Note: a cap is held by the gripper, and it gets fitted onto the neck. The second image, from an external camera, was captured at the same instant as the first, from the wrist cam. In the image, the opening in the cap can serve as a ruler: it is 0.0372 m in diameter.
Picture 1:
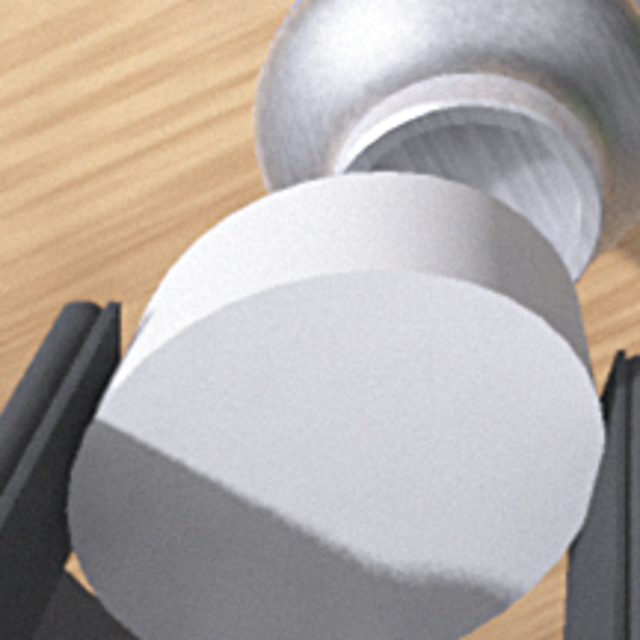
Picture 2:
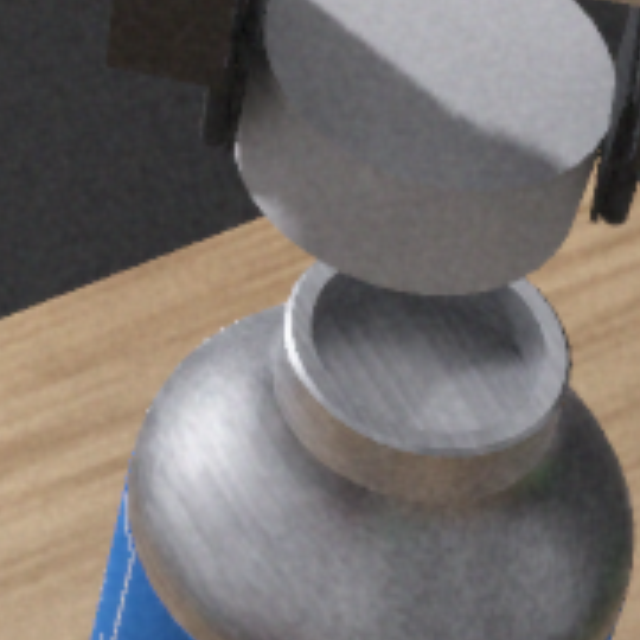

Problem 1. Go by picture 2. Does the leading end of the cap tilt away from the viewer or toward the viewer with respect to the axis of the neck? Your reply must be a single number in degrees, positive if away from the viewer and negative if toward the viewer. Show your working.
If it were straight, the cap would be seen about 44° from end-on
It's seen about 45° from end-on
Its back end leans 45 - 44 = 1° away from the viewer, so its leading end points toward the viewer
Answer: -1

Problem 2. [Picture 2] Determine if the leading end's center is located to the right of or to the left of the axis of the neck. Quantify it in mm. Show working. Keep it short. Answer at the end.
Leading end at (405, 163), neck at (428, 339)
Gap along the axis ≈ 29.1 mm
Pushed straight on, it lands at (363, 322)
Its miss has a component of 67.7 px to the left
Scale that way ≈ 8.26 px/mm
Offset = 67.7 / 8.26 = 8.2 mm
Answer: Left, 8.2 mm

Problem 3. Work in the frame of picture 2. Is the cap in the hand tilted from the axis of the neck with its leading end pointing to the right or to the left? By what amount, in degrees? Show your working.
Leading end at (405, 163)
10 mm back along its center line: (424, 105)
If it were straight, that would be at (420, 105)
The difference has a component of 3.7 px to the right
At about 8.62 px/mm, that's 3.7 / 8.62 = 0.4 mm
Its back end leans asin(0.4 / 10) = 2° that way, so its leading end points to the left
Answer: Left, 2°
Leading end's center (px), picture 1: (374, 356)
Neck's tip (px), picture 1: (468, 224)
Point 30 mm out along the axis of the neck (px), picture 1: (457, 368)
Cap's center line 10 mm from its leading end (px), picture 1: (366, 421)
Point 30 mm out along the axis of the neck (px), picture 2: (474, 174)
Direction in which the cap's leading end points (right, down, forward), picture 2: [-0.15, 0.73, 0.66]
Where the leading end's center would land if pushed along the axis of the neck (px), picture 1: (402, 215)
